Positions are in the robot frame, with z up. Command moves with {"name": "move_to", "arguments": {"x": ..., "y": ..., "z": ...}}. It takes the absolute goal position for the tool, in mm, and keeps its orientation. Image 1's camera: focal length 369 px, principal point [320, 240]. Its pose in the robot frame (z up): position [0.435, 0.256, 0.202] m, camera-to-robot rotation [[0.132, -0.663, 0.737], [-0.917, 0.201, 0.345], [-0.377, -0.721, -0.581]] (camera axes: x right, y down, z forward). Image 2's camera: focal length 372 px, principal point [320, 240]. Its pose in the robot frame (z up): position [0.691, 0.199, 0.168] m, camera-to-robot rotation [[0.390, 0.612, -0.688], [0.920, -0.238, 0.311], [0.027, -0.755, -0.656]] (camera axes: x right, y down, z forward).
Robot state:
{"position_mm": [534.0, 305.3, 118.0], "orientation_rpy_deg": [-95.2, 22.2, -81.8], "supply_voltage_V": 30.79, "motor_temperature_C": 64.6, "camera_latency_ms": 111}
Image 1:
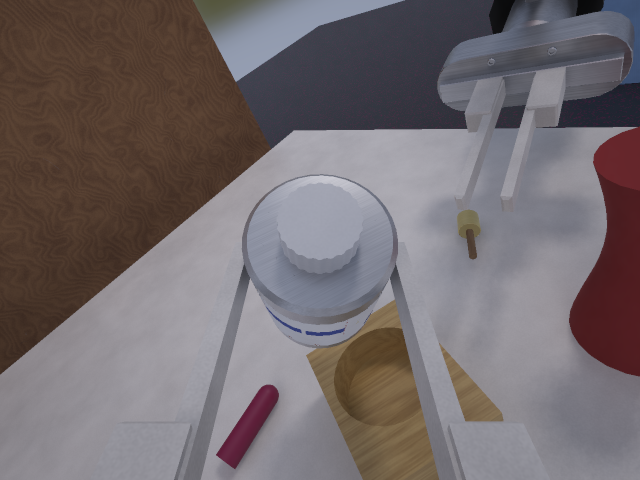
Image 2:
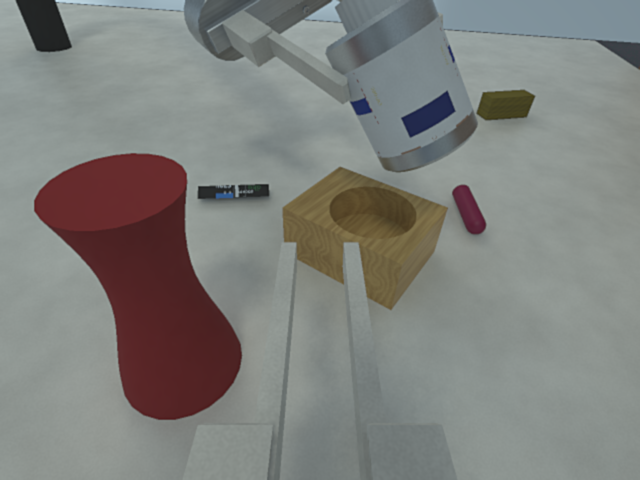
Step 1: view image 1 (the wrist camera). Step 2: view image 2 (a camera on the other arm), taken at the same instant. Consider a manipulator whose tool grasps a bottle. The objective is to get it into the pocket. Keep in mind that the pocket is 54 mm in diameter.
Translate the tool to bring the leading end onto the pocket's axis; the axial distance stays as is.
{"name": "move_to", "arguments": {"x": 518.2, "y": 287.1, "z": 118.0}}
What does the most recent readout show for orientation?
[-95.2, 22.2, -81.8]
